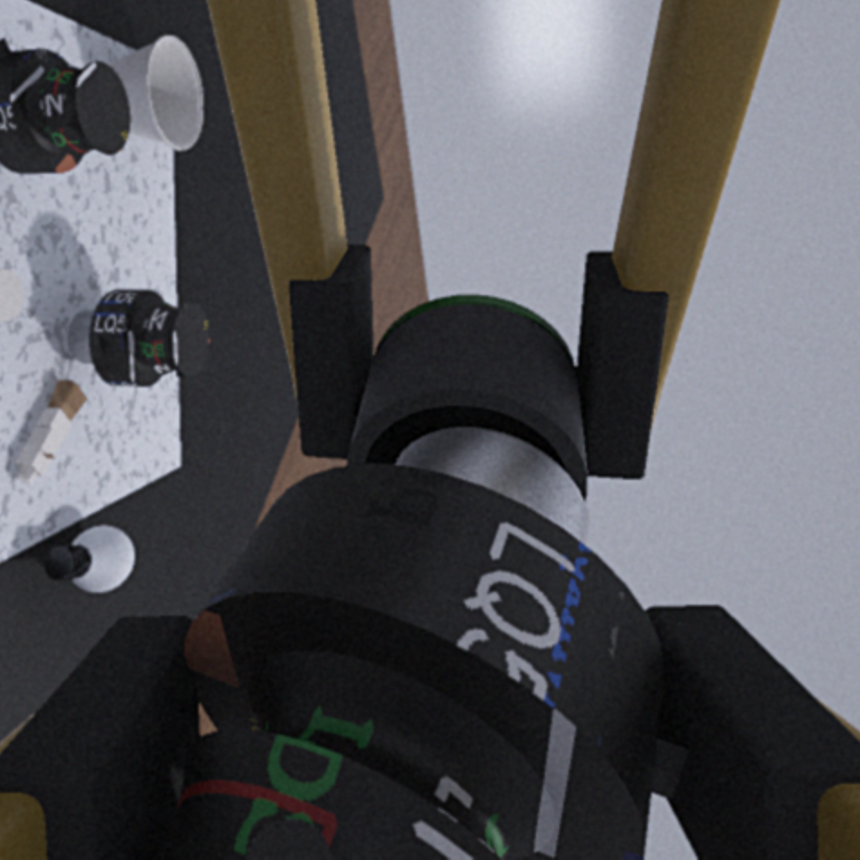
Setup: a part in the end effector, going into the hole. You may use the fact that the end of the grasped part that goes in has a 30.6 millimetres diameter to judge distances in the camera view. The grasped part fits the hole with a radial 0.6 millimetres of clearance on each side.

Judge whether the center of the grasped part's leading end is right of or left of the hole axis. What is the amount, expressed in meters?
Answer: right, 0.0041 m
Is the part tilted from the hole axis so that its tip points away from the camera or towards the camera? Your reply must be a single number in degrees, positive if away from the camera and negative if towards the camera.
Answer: -1
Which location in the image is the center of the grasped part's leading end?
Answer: (489, 502)
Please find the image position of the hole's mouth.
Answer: (463, 484)
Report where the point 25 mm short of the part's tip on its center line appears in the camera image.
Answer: (436, 642)
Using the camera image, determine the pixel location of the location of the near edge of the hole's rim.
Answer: (467, 405)
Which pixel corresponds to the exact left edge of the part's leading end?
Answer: (400, 477)
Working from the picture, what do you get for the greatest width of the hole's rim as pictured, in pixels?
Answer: 204 px
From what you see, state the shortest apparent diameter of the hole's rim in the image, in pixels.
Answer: 145 px
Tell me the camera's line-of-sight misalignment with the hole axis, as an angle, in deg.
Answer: 45°
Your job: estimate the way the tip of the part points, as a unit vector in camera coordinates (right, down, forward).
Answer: [0.39, -0.53, 0.76]
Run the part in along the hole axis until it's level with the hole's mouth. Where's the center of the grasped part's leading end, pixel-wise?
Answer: (490, 484)
